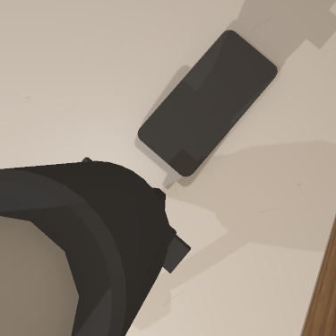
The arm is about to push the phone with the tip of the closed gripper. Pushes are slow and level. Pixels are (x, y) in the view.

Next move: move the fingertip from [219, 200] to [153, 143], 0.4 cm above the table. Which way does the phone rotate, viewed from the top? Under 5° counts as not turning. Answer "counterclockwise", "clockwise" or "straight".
clockwise
